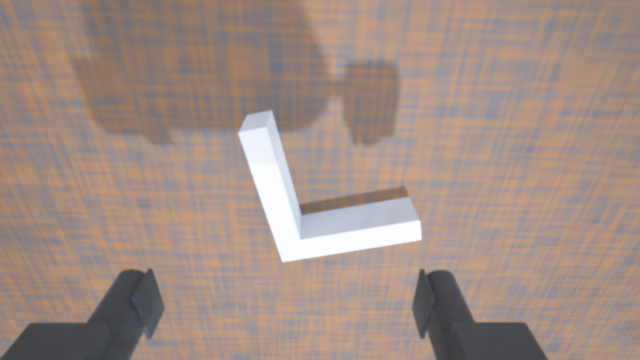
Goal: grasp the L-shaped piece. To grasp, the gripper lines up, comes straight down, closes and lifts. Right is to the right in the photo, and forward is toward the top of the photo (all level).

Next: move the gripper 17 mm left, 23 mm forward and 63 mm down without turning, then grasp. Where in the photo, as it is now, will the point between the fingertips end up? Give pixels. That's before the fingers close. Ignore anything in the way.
(261, 162)

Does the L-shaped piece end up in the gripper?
No.
